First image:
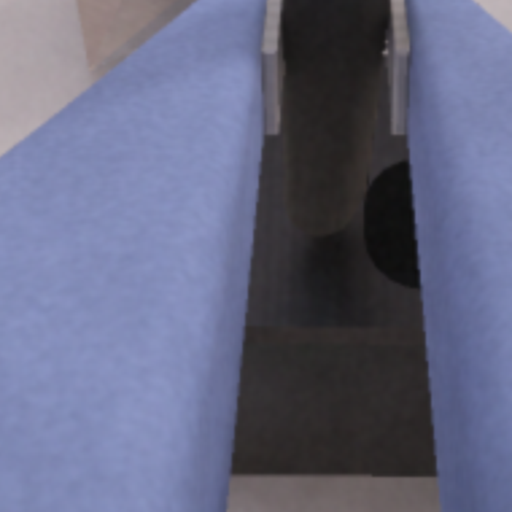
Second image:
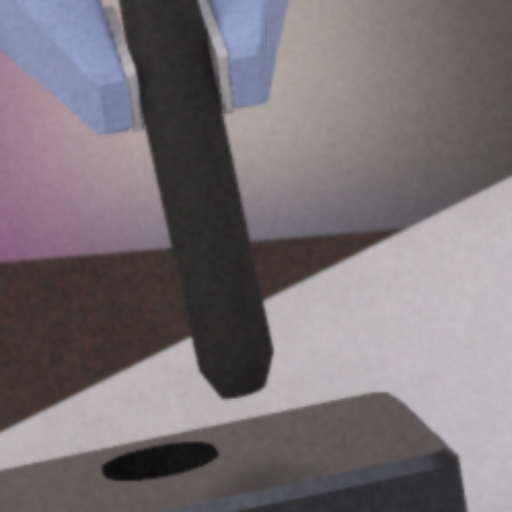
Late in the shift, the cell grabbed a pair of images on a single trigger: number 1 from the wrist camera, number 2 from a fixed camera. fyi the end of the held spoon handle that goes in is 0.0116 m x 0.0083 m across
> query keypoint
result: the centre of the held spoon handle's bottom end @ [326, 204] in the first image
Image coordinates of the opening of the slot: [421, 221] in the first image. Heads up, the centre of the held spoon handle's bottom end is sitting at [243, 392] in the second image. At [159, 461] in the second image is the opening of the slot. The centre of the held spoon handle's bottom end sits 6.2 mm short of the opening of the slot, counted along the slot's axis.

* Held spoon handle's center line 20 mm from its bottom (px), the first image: [330, 127]
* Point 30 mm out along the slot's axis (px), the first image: [437, 93]
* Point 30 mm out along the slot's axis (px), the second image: [113, 223]
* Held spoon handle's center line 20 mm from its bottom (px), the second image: [208, 234]
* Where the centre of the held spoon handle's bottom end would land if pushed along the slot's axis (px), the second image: [252, 440]
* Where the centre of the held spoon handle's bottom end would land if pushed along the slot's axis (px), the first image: [326, 227]

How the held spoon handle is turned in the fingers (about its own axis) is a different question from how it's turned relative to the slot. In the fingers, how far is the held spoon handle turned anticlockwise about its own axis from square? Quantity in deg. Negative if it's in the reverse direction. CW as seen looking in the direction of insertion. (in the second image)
-29

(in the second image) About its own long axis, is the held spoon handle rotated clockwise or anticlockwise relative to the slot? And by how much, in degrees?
29 degrees clockwise

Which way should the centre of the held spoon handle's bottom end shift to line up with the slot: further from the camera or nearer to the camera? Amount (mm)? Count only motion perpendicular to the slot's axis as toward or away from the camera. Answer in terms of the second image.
1.9 mm nearer

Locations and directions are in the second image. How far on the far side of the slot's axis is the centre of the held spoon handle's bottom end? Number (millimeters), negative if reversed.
1.9

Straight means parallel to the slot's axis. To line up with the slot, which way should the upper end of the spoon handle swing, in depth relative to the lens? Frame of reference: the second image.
Toward the lens

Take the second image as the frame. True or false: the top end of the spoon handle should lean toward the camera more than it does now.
True

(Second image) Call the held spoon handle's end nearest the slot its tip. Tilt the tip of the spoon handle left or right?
Left

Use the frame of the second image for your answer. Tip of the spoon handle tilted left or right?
Right

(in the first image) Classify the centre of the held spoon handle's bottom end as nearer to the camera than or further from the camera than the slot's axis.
Nearer

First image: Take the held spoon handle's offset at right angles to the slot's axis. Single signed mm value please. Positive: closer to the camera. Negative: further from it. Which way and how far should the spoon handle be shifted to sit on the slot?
-1.7
